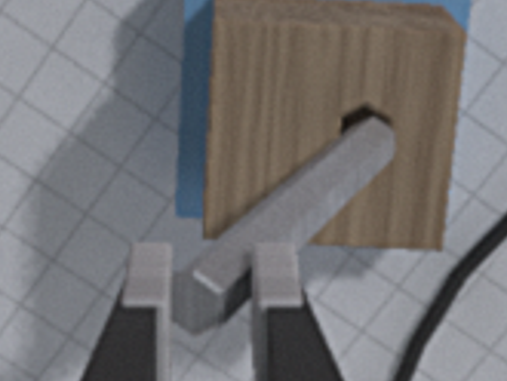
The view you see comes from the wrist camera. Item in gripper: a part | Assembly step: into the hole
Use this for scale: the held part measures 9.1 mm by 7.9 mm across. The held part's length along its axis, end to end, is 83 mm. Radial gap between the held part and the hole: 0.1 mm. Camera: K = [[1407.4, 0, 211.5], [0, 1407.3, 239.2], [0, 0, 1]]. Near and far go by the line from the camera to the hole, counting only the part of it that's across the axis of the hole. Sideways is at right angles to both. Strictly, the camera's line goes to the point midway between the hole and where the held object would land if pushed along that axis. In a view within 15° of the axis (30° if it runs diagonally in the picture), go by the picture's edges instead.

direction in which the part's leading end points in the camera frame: [0.37, -0.31, 0.88]

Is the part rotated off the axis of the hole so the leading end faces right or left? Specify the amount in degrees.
right, 20 deg
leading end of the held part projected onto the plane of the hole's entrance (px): [370, 134]
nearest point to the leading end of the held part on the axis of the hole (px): [365, 139]
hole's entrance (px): [363, 132]

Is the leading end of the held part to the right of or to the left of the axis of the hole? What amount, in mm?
right, 1.2 mm

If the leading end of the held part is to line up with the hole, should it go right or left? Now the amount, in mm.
left, 1.2 mm

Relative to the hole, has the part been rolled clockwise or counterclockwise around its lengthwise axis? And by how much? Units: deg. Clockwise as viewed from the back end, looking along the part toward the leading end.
counterclockwise, 3 deg

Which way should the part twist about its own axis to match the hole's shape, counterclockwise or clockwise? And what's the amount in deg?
clockwise, 3 deg

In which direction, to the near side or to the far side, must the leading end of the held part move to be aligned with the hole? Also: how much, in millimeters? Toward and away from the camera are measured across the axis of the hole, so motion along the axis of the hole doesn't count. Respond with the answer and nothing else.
near side, 0.8 mm
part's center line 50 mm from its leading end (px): [280, 225]
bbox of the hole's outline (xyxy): [339, 108, 386, 156]
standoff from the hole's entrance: 4.5 mm
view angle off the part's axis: 21 deg
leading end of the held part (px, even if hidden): [373, 140]
